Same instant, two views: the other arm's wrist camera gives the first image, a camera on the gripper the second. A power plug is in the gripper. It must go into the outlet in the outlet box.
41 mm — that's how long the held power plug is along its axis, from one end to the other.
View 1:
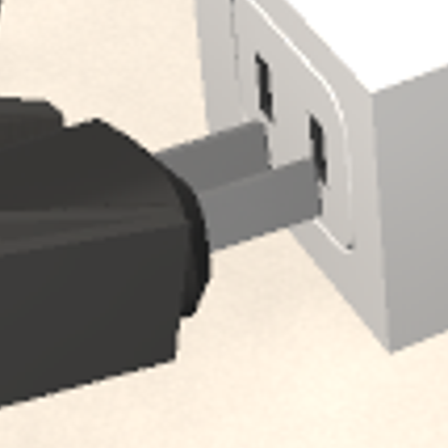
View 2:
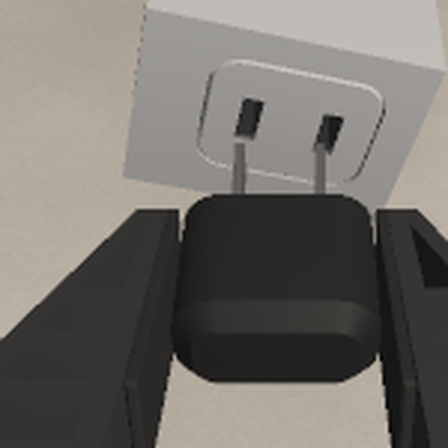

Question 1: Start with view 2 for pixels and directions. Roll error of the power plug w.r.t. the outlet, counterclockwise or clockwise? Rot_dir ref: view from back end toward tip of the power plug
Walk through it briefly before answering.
Across its tip, its midline runs from (236, 157) to (324, 157)
Matched to the outlet, that would run from (237, 148) to (322, 165)
So it's rolled about 14° counterclockwise
Final answer: Counterclockwise

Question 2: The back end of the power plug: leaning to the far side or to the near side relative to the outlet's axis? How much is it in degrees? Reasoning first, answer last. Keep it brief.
If it were straight, the power plug would be seen about 43° from end-on
It's seen about 40° from end-on
Its back end leans 43 - 40 = 3° to the near side, so its tip points to the far side
Final answer: 3° to the near side

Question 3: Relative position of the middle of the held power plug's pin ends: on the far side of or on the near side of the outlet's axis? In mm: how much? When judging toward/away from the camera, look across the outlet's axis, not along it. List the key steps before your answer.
View 2: tip at (280, 157), outlet at (288, 127)
View 1: tip at (292, 166), outlet at (291, 118)
Let g be the gap along the axis, d the offset away from view 2's camera, and s the offset to the right in view 2
s ≈ -1.2 mm
In view 2 it looks 4.8 mm out along the axis: 0.65 g + 0.76 d = 4.8
In view 1 it looks 1.6 mm out along the axis: 0.95 g + 0.15 d - 0.29 s = 1.6
Solving: g = 0.4 mm, d = 6.0 mm
Final answer: 6.0 mm to the far side

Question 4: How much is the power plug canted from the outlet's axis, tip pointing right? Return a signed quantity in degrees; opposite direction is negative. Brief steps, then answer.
Tip at (280, 157)
30 mm back along its center line: (277, 296)
If it were straight, that would be at (274, 303)
The difference has a component of 2.2 px right
At about 7.2 px/mm, that's 2.2 / 7.2 = 0.3 mm
Its back end leans asin(0.3 / 30) = 1° that way, so its tip points left
Final answer: -1

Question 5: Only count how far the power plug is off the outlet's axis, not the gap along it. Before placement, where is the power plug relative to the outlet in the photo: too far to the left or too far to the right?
It's too far to the left.
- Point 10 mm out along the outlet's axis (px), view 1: (207, 149)
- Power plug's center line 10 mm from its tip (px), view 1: (209, 193)
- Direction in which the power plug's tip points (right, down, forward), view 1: [0.90, -0.23, 0.37]
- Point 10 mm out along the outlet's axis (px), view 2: (287, 171)
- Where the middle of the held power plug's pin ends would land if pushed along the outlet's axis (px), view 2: (280, 155)
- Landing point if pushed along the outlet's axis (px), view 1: (295, 165)
